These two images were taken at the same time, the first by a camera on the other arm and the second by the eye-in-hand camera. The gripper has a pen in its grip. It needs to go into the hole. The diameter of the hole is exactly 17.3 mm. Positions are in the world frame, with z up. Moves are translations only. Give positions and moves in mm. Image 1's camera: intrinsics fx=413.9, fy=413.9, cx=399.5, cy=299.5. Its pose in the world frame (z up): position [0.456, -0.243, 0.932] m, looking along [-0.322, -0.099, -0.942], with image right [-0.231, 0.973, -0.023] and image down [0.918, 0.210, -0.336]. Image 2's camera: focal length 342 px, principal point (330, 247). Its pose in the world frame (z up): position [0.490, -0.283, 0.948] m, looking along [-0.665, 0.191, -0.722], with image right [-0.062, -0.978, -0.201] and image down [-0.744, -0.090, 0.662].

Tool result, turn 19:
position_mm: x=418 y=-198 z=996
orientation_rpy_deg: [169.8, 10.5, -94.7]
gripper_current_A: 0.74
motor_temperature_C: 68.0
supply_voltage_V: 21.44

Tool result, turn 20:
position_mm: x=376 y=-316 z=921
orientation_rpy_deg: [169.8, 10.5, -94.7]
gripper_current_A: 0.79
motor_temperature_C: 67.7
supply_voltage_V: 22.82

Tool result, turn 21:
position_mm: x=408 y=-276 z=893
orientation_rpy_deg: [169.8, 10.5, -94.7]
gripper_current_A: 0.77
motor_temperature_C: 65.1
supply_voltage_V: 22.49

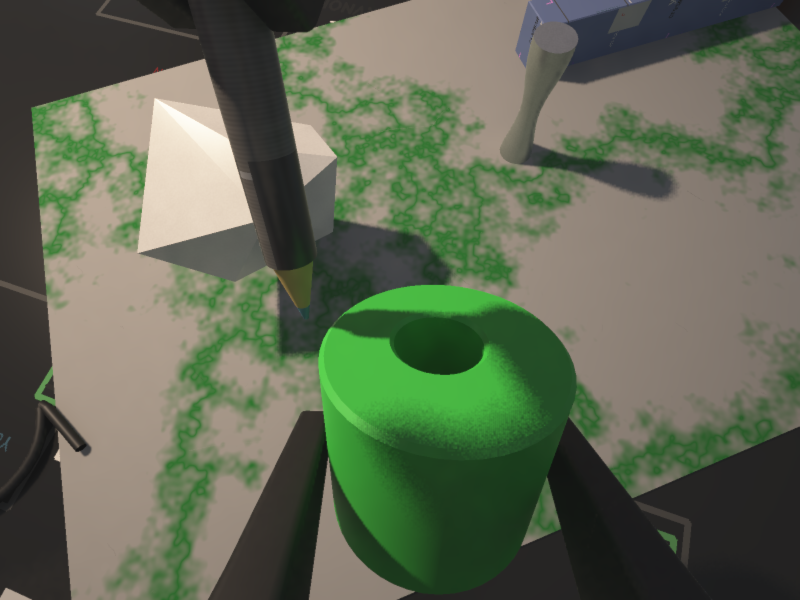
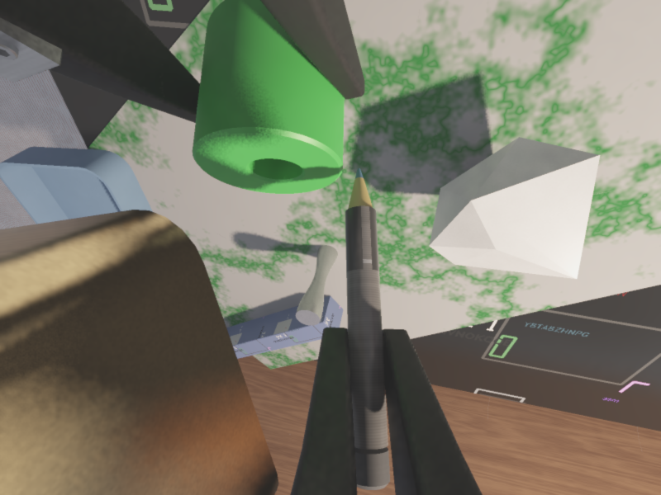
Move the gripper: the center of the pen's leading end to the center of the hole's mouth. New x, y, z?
x=407 y=-249 z=895

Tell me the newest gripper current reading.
0.77 A

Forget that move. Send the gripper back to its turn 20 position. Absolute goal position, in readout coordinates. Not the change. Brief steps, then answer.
Now at x=408 y=-276 z=893
Move by x=-32 y=-40 z=28
x: 408 - 32 = 376
y: -276 - 40 = -316
z: 893 + 28 = 921
Final answer: x=376 y=-316 z=921

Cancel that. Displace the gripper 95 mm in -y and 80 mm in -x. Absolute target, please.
x=328 y=-371 z=893
